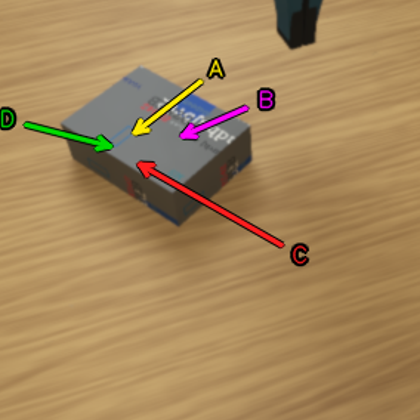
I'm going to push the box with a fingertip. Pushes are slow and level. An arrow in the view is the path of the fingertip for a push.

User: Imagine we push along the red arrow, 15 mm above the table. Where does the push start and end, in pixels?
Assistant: From (281, 245) to (140, 164)

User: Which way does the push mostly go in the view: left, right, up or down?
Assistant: left

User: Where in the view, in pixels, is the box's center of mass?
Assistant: (158, 142)

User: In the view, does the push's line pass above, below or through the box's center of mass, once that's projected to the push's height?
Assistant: Below it

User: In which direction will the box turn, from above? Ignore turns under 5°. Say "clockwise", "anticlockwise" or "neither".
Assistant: clockwise
